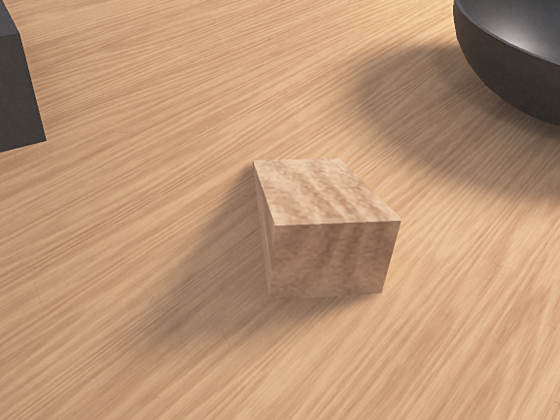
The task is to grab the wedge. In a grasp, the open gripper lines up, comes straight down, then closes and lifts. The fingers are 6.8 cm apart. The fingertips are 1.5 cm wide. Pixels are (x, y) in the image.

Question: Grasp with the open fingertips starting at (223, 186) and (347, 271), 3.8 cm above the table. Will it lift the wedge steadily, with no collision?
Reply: No.
